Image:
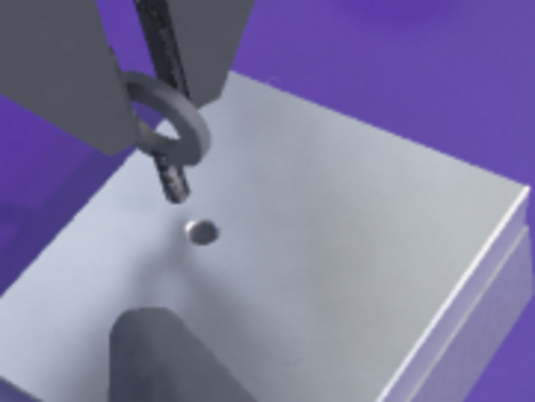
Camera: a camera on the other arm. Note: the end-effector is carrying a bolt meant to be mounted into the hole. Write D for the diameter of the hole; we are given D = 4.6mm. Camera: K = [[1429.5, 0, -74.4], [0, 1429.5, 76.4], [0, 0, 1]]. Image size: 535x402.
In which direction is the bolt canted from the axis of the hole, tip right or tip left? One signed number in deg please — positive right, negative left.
8
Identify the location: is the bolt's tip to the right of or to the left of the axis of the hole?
Left
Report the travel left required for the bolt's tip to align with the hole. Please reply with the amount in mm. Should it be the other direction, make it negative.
-3.2
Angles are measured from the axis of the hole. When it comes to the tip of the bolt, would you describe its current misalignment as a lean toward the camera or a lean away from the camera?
Away
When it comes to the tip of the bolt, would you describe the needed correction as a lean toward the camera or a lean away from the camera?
Toward
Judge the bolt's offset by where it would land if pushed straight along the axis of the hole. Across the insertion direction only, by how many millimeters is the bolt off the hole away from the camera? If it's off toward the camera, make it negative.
+5.1 mm
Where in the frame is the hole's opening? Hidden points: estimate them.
(202, 232)
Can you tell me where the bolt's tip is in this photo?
(177, 194)
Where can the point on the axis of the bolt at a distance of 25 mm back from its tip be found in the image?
(143, 86)
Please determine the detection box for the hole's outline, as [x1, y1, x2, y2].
[187, 220, 218, 243]
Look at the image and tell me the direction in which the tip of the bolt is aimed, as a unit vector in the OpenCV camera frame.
[0.31, 0.67, 0.67]
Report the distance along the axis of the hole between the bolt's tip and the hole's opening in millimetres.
3.2 mm
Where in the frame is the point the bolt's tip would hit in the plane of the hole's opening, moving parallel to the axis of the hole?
(179, 208)
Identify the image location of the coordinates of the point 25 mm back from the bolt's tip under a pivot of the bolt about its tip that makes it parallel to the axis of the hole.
(166, 76)
